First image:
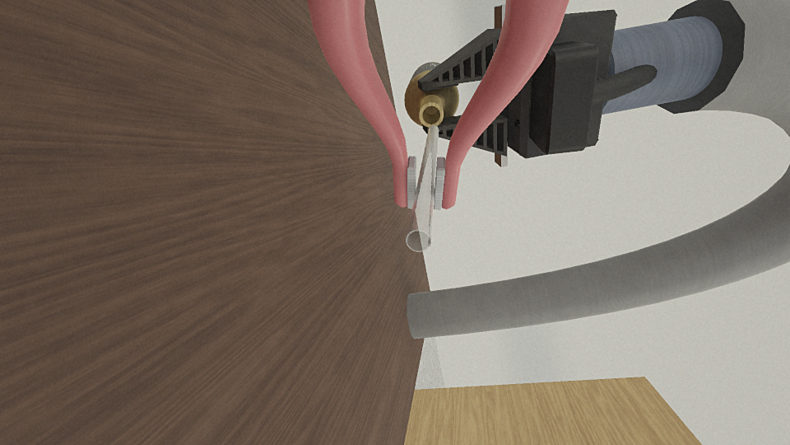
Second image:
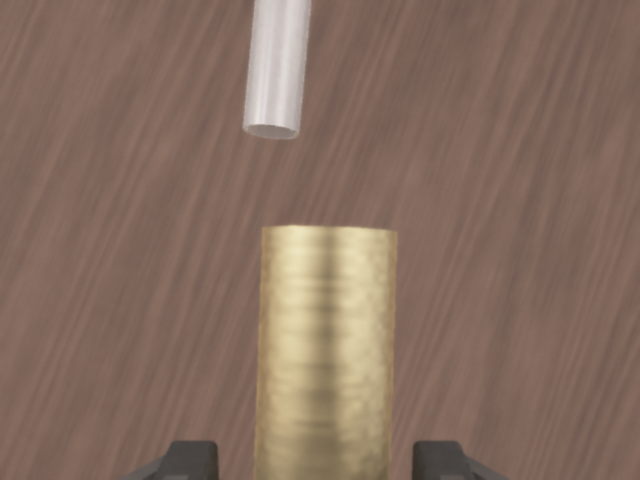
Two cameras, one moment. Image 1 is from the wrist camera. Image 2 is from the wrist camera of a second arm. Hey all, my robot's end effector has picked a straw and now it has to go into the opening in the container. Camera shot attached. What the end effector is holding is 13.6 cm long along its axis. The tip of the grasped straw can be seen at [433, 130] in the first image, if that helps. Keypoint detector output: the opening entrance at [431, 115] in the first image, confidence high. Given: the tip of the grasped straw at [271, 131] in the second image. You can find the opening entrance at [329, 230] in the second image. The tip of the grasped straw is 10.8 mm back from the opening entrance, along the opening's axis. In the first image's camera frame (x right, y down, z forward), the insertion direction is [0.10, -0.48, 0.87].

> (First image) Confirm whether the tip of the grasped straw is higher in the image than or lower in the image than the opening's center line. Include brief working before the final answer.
Leading end at [433, 130], opening at [431, 115]
Gap along the axis ≈ 10.8 mm
Pushed straight in, it lands at [433, 126]
Its miss has a component of 11.0 px toward the bottom of the picture
Scale that way ≈ 1.63 px/mm
Offset = 11.0 / 1.63 = 6.7 mm
Answer: Lower

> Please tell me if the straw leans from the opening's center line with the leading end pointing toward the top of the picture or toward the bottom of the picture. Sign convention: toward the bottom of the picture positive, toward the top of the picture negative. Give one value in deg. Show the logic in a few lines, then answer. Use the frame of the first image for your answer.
Leading end at [433, 130]
50 mm back along its center line: [430, 151]
If it were straight, that would be at [433, 157]
The difference has a component of 5.2 px toward the top of the picture
At about 2.06 px/mm, that's 5.2 / 2.06 = 2.5 mm
Its tail end leans asin(2.5 / 50) = 3° that way, so its leading end points toward the bottom of the picture
Answer: 3

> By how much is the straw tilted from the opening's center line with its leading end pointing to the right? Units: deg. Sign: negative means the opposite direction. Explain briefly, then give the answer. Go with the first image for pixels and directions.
Leading end at [433, 130]
50 mm back along its center line: [430, 151]
If it were straight, that would be at [433, 157]
The difference has a component of 3.5 px to the left
At about 2.13 px/mm, that's 3.5 / 2.13 = 1.6 mm
Its tail end leans asin(1.6 / 50) = 2° that way, so its leading end points to the right
Answer: 2
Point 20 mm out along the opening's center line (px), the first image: [431, 122]
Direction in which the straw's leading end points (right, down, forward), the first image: [0.13, -0.43, 0.89]
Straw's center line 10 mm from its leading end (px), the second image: [279, 44]
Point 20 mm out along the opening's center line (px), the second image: [335, 55]
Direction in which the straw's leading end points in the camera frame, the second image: [-0.09, 1.00, -0.05]
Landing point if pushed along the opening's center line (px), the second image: [267, 228]
